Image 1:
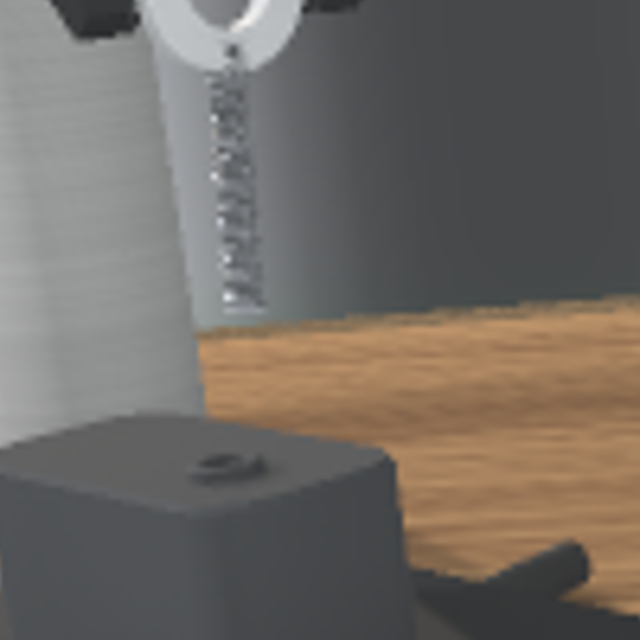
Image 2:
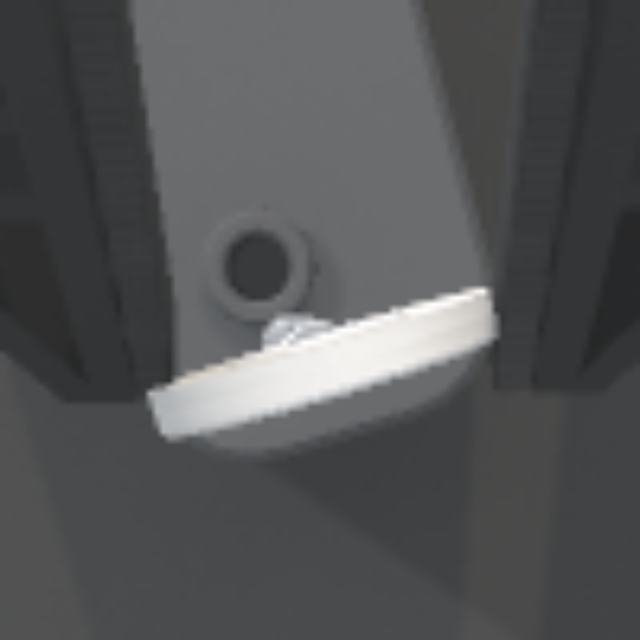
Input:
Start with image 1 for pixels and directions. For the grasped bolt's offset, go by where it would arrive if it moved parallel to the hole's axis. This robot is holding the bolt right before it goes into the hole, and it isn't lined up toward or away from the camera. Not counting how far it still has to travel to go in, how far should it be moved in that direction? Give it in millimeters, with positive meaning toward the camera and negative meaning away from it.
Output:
-4 mm

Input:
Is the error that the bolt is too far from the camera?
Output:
No

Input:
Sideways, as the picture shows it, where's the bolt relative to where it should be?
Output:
Too far right

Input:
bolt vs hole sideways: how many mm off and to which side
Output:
4 mm, right

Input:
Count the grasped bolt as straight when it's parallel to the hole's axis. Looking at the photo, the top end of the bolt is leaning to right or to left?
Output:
right

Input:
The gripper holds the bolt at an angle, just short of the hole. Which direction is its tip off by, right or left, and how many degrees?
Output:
Left, 3.5 degrees

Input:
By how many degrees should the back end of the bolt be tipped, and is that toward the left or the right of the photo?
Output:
3.5°, toward the left.
